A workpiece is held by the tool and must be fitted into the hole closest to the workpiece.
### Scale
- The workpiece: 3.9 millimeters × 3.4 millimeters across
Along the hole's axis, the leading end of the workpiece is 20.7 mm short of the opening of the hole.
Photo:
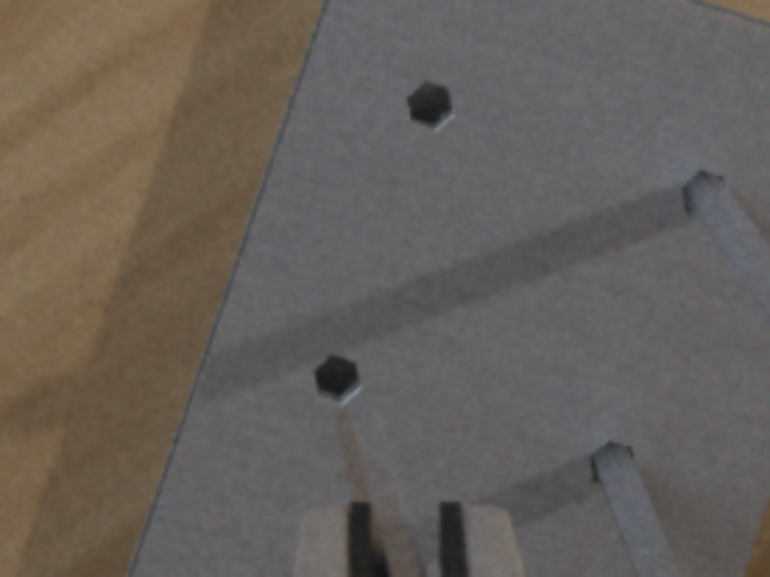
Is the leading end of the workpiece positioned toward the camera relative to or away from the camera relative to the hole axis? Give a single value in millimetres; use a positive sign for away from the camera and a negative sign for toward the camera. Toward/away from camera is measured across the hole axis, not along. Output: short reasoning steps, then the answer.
Tip at x=357, y=419, hole at x=336, y=379
Gap along the axis ≈ 20.7 mm
Pushed straight in, it lands at x=342, y=308
Its miss has a component of 69.9 px toward the camera
Scale that way ≈ 10.73 px/mm
Offset = 69.9 / 10.73 = 6.5 mm
=> -6.5
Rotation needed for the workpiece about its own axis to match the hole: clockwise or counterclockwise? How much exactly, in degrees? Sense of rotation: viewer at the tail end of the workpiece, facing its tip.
clockwise, 19°
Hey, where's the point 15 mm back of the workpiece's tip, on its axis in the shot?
x=385, y=525
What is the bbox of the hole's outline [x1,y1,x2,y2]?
[313, 356, 359, 403]
